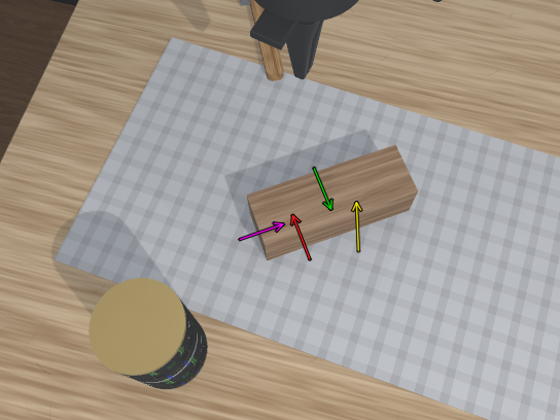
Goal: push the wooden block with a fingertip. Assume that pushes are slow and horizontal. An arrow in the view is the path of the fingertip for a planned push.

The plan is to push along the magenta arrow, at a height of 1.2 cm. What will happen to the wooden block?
It slides along with almost no turn.
